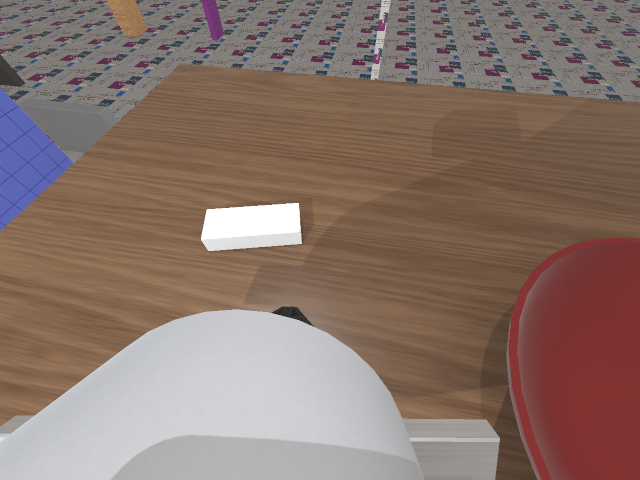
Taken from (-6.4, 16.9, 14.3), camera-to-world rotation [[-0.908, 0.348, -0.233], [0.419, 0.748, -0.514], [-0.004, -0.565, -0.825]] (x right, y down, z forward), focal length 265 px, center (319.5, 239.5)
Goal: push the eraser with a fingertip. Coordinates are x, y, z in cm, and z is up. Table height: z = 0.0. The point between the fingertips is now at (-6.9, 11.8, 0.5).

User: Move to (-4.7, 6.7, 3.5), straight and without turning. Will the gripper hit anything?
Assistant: No

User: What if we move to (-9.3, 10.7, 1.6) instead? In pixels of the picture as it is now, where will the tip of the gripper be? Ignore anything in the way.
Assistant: (320, 267)

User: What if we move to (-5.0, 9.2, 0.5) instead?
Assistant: (241, 283)
